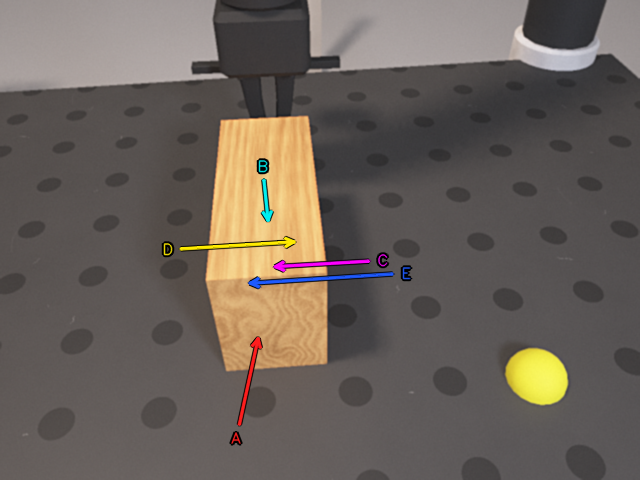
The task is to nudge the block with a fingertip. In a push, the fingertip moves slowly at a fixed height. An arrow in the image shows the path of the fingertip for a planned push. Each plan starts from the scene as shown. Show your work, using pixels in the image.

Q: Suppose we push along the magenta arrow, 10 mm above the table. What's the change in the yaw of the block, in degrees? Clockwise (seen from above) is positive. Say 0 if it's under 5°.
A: Center of mass: (270, 233)
Path: (368, 261) to (275, 266)
Looking along the push, its line passes 1 mm left of the center of mass.
That leaves almost no lever to turn it.
Answer: 0

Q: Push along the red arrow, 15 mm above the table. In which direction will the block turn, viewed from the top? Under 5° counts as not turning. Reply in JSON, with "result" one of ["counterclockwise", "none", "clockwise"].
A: Center of mass: (270, 233)
Path: (239, 424) to (258, 338)
Looking along the push, its line passes 1 mm right of the center of mass.
That leaves almost no lever to turn it.
Answer: {"result": "none"}

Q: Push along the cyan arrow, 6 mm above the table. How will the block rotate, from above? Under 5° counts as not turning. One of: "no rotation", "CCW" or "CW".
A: Center of mass: (270, 233)
Path: (263, 180) to (268, 220)
Looking along the push, its line passes 1 mm right of the center of mass.
That leaves almost no lever to turn it.
Answer: no rotation
